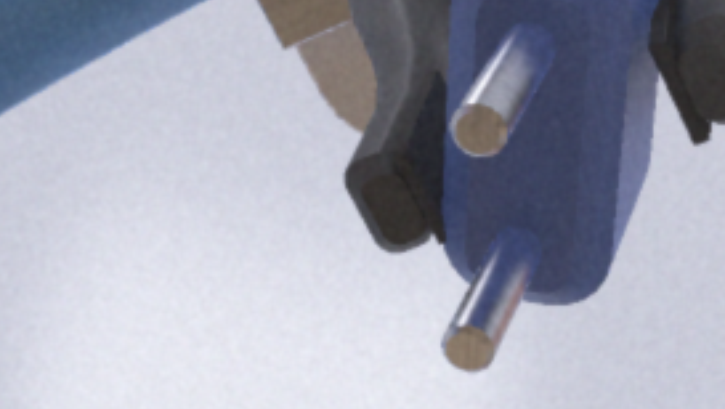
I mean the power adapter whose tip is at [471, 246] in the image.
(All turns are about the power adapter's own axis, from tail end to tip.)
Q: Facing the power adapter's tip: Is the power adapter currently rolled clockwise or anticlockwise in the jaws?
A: clockwise
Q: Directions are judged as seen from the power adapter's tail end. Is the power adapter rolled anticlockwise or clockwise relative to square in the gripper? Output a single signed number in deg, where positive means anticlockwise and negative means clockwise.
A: 29
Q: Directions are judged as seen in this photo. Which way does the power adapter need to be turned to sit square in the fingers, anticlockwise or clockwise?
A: anticlockwise
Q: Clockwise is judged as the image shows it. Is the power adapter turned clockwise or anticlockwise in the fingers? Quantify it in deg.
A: clockwise, 29°
